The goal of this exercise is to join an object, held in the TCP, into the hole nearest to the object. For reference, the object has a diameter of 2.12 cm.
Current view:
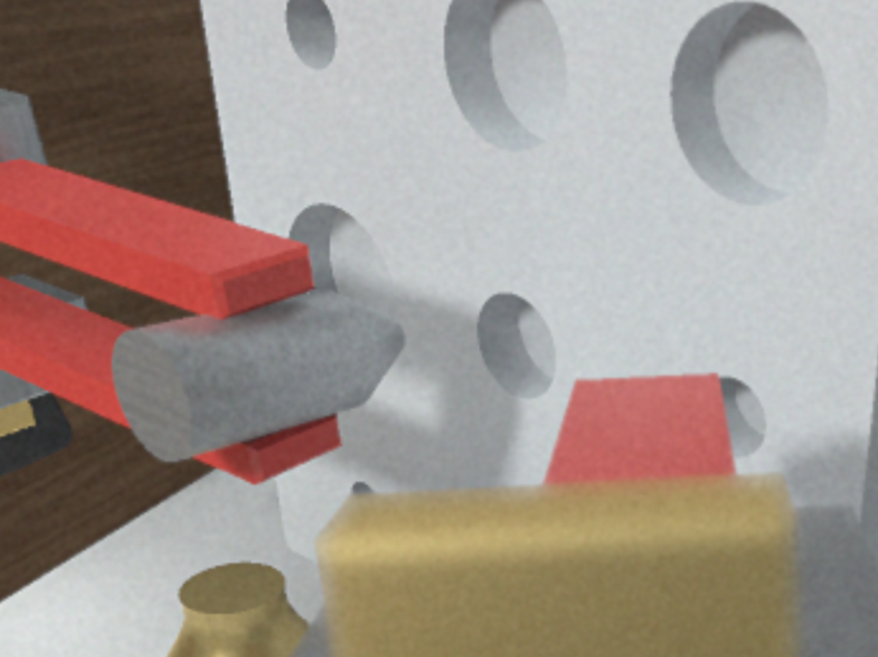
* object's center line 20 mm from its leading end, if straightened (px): (304, 364)
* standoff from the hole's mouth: 27.7 mm
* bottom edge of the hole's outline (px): (535, 398)
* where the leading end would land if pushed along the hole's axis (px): (500, 300)

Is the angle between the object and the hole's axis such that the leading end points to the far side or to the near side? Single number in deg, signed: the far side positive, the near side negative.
+1
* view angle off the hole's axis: 49°
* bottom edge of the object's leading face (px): (399, 351)
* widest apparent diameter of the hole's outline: 111 px
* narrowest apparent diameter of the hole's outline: 72 px
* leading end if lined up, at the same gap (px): (411, 384)

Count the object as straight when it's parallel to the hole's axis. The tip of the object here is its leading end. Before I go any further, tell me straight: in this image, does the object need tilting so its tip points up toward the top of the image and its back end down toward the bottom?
Yes

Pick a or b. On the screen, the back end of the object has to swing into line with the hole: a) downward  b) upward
a
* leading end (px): (393, 335)
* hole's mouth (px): (515, 346)
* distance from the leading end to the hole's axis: 9.5 mm
